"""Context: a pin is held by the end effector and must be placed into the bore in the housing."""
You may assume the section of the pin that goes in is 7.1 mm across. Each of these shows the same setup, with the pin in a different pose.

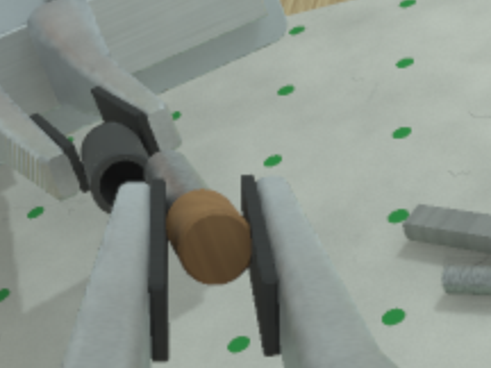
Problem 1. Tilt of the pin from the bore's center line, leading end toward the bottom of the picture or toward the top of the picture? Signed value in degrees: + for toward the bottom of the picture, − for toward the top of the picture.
2
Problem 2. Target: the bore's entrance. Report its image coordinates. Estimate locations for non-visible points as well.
[124, 185]
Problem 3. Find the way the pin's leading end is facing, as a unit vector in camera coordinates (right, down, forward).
[-0.18, -0.14, 0.97]

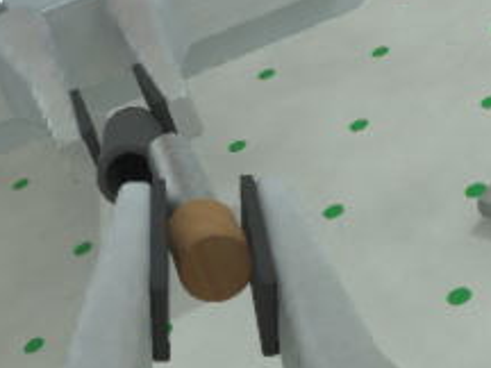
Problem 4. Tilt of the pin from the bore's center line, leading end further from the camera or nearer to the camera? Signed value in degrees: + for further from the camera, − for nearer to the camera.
-1
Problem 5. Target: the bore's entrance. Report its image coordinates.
[130, 176]
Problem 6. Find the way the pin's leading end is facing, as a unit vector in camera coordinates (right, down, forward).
[-0.17, -0.25, 0.95]

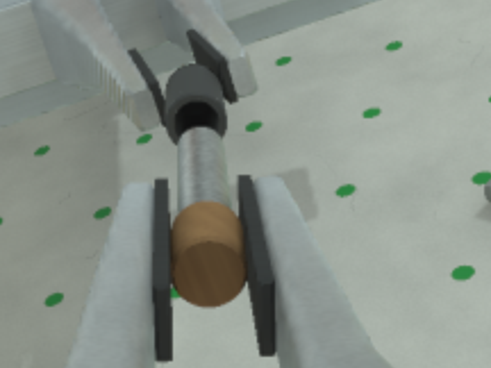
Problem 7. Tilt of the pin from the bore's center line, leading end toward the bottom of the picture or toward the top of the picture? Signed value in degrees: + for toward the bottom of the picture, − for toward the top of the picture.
-3
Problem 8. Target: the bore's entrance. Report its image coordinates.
[196, 123]
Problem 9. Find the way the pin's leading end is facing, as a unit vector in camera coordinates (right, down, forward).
[-0.05, -0.29, 0.96]

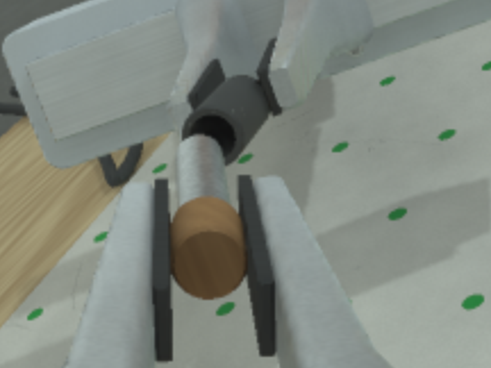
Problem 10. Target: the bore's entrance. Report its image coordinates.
[212, 137]
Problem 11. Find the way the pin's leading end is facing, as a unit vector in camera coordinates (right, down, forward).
[-0.06, -0.23, 0.97]

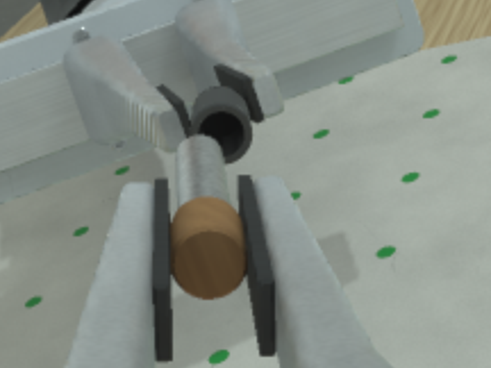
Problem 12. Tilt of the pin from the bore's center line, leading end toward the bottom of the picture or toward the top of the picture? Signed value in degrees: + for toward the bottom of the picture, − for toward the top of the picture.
-6
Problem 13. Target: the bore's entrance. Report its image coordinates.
[221, 134]
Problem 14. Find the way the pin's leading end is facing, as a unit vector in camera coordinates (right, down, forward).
[-0.06, -0.23, 0.97]
